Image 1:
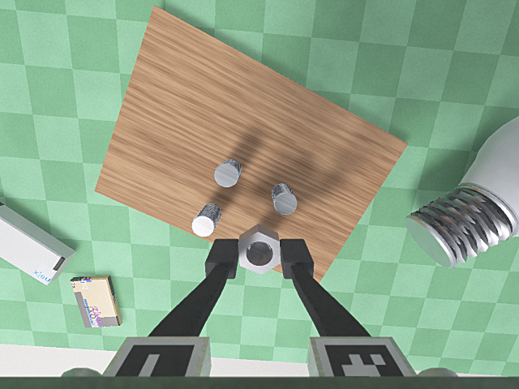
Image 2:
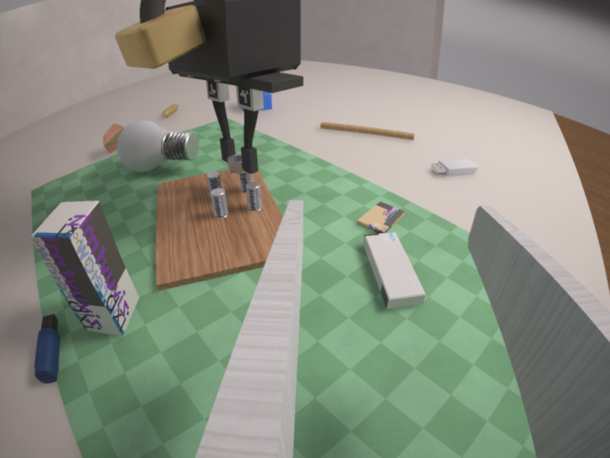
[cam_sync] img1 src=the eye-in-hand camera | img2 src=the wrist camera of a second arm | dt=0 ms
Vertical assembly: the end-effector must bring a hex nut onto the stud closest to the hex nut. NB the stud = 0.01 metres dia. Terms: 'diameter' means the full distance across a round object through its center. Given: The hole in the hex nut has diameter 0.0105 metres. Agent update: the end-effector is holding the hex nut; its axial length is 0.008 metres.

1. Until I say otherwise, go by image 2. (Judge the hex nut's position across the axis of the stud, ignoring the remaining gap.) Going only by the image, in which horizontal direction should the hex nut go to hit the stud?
Rightward
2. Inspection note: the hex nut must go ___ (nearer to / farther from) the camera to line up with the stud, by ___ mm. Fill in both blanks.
Farther from, 2.6 mm
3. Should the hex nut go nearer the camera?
No
